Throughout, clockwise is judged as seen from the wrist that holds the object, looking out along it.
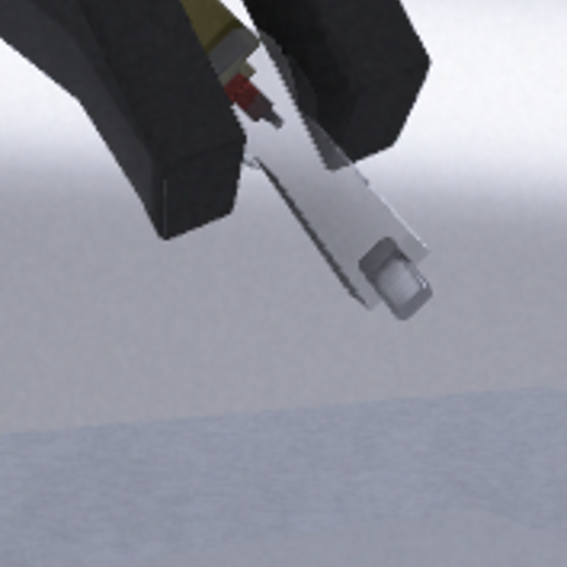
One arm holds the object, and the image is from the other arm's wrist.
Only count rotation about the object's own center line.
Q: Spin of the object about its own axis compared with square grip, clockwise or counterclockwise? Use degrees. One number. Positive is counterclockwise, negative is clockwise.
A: -30
